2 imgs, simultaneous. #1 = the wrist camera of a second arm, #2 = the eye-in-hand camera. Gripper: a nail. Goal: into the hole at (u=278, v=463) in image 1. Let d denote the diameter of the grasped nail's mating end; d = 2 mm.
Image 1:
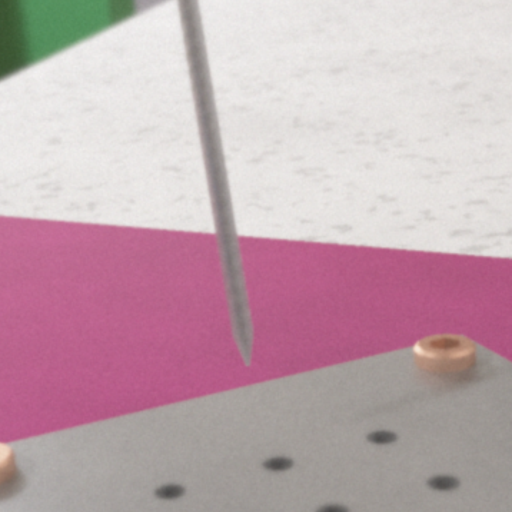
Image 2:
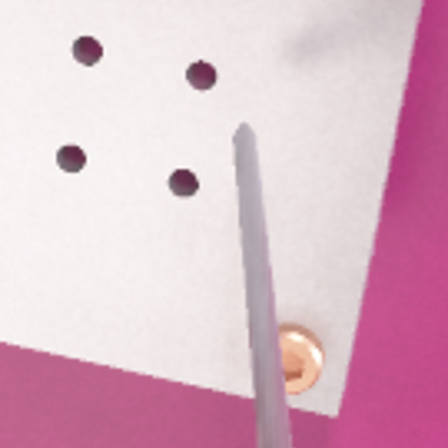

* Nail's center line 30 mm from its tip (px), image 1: (196, 53)
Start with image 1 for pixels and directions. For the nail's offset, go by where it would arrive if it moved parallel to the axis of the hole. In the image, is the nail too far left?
Yes
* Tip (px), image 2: (243, 122)
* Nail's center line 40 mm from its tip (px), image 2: (271, 412)
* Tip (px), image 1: (248, 365)
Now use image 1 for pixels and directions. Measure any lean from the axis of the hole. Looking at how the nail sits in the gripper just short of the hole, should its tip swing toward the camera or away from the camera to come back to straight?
Its tip should swing 15° away from the camera.
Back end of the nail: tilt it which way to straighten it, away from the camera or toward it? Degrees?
Toward the camera, 15°
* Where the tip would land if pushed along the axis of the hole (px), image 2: (262, 90)
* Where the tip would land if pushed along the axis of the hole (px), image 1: (253, 440)
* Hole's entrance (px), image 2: (201, 75)
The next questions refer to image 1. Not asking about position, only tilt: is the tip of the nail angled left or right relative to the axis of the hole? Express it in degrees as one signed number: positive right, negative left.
5
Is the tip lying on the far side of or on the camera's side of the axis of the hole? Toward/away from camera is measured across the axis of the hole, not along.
Far side
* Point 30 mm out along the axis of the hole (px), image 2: (93, 218)
